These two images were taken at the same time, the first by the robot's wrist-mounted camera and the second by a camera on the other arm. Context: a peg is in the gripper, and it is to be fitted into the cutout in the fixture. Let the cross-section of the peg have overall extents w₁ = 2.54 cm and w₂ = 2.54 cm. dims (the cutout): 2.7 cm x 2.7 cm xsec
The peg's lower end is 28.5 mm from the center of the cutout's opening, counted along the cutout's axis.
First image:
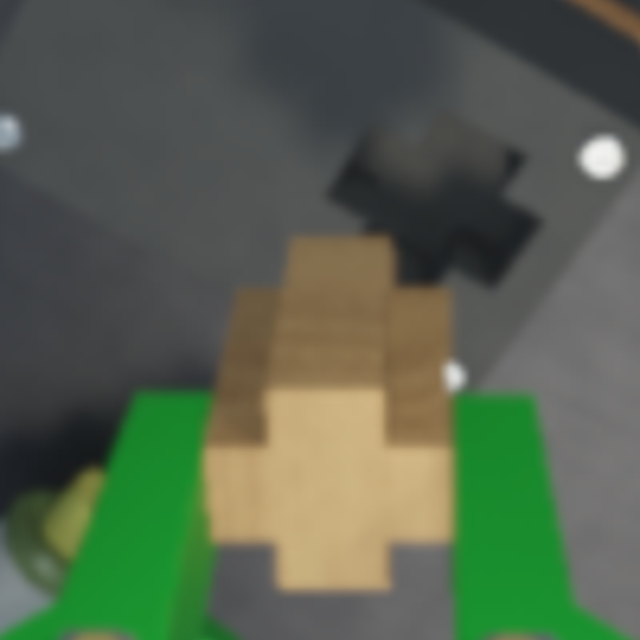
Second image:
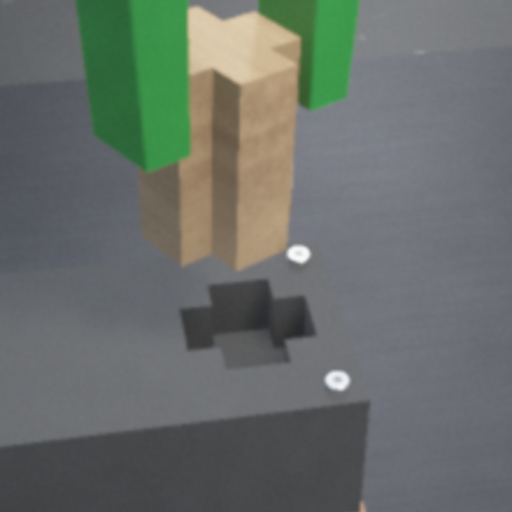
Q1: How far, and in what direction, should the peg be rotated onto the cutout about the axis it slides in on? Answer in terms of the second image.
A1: 31 degrees clockwise
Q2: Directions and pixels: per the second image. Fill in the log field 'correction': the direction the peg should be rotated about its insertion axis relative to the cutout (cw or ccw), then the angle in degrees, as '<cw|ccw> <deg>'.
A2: cw 31
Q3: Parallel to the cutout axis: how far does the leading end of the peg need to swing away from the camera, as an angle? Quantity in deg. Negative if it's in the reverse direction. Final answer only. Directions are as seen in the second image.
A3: 3
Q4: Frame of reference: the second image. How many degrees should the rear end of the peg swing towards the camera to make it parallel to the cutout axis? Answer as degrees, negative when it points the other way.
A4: 3
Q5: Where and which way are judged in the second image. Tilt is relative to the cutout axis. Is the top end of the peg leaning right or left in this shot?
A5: Right.
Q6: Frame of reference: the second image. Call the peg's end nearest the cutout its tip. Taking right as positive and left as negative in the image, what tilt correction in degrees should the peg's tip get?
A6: 3°
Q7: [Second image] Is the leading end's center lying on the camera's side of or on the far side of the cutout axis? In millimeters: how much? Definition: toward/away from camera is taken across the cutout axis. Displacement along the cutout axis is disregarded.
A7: camera's side, 7.1 mm
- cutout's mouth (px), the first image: [434, 209]
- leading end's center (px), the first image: [345, 330]
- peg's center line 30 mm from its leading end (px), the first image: [331, 474]
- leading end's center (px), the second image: [216, 227]
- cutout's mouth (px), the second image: [247, 322]
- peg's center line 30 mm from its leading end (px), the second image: [217, 66]
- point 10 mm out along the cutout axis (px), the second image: [246, 283]
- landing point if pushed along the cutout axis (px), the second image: [223, 346]
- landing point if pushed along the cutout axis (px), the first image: [371, 222]
